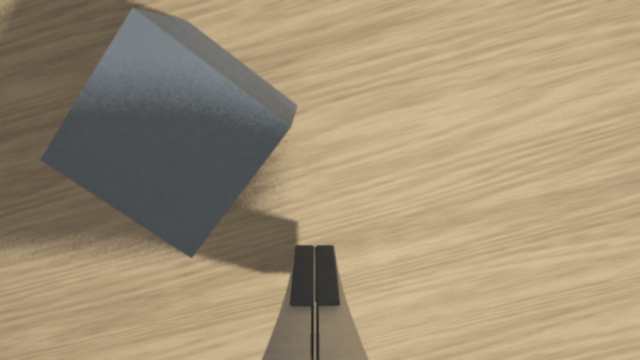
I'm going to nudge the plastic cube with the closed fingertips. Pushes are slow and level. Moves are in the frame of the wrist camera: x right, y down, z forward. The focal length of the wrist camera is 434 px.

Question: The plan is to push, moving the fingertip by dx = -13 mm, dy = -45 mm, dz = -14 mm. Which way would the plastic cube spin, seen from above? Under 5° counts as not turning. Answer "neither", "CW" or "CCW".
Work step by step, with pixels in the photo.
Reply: The push goes from (314, 272) to (262, 102).
In the photo, it goes mostly up.
The center of mass is at (189, 128). Projected to the push's height, it's at (198, 122).
The push's line passes right of the center of mass.
Pushing up, right of the center of mass, turns it counterclockwise.
Answer: CCW
